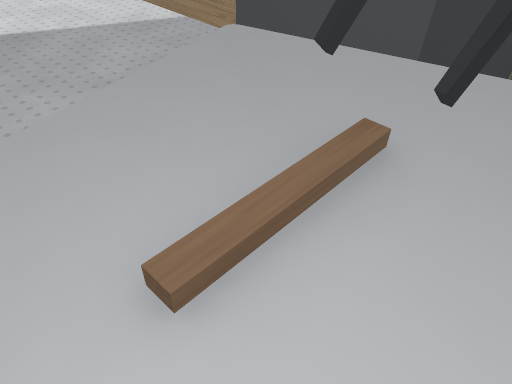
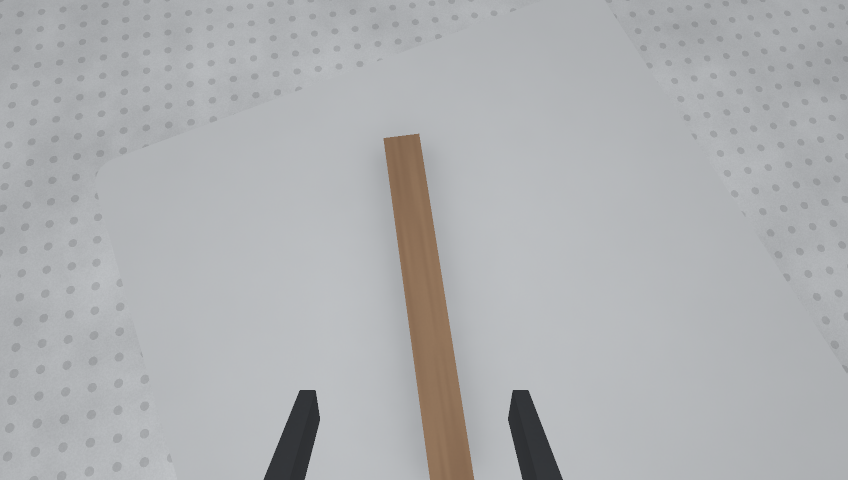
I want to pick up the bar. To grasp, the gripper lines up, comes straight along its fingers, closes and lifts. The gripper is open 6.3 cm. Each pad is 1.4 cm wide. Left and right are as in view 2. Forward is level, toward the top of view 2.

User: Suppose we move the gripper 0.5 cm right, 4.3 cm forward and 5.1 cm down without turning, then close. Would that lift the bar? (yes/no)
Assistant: yes

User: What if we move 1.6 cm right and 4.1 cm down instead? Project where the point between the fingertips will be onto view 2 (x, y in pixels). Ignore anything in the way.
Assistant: (452, 387)
